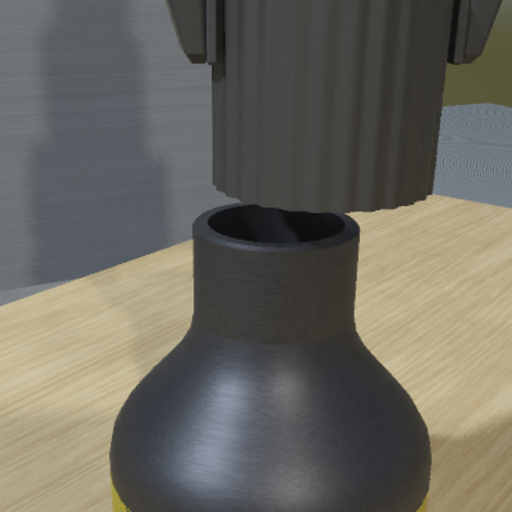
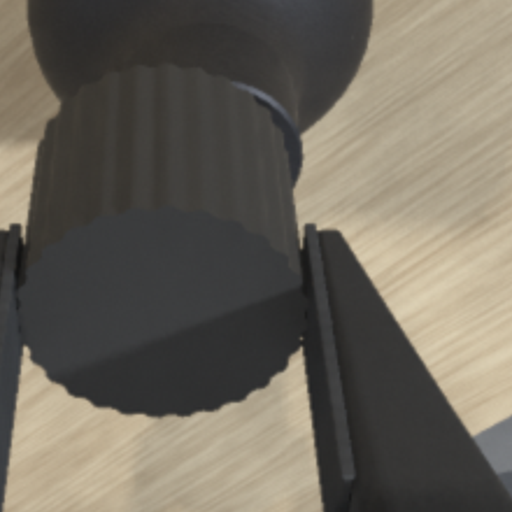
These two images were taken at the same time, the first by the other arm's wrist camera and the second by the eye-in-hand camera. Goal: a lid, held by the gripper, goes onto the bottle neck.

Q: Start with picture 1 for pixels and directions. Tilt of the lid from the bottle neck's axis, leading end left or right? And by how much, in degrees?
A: 0°
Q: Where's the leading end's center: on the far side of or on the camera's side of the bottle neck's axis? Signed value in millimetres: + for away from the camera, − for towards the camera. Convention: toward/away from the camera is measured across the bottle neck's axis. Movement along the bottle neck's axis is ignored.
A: -2.4
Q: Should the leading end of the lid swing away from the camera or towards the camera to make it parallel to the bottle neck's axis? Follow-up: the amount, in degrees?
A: 0°
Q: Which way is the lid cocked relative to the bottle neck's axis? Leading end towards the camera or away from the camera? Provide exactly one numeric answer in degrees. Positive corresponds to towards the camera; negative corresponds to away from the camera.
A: 0
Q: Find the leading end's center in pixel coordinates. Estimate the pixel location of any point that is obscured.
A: (321, 183)
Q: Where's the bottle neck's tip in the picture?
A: (276, 222)
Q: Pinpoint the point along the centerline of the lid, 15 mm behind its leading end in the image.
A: (326, 83)
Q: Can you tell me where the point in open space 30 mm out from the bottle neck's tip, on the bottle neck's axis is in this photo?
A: (281, 24)
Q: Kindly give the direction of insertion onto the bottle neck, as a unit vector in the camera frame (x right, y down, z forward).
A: [-0.01, 0.91, 0.41]
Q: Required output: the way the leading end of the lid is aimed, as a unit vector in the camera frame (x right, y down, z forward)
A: [-0.01, 0.91, 0.41]
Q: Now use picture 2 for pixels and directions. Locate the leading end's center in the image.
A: (162, 172)
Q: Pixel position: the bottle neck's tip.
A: (207, 163)
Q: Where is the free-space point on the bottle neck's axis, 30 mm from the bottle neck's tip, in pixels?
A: (214, 309)
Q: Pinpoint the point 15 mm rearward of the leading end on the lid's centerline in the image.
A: (161, 244)
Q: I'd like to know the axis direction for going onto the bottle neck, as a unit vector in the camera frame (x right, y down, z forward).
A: [0.00, -0.66, 0.75]
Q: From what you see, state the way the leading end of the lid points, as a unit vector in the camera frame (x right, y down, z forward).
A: [0.00, -0.66, 0.75]
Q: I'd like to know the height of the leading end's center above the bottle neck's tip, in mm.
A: 7.2
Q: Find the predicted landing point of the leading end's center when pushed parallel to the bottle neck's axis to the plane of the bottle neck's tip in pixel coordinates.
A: (162, 141)
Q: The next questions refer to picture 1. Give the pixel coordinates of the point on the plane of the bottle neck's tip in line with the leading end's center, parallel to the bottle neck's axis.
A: (319, 227)
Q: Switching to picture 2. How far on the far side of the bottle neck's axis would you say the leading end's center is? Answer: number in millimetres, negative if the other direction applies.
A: -4.0
